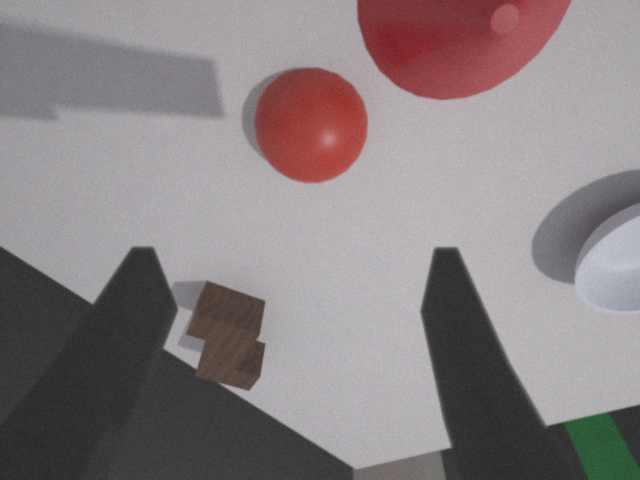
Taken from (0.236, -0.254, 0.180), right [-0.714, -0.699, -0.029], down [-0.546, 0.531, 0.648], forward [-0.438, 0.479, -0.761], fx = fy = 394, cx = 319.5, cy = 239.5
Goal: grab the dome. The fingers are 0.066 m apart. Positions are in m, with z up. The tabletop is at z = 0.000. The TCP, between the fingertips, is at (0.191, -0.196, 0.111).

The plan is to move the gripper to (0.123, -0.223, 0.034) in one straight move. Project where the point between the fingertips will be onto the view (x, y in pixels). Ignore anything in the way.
(461, 203)

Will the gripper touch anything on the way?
No

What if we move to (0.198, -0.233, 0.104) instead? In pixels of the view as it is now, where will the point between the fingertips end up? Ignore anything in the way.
(387, 160)

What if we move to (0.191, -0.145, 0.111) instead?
(186, 359)

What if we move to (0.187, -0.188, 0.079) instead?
(295, 229)

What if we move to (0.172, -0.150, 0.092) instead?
(252, 331)

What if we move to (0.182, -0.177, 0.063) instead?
(289, 225)

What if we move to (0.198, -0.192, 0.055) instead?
(286, 163)

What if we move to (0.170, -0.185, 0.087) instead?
(324, 278)

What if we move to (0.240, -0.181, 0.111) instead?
(80, 205)
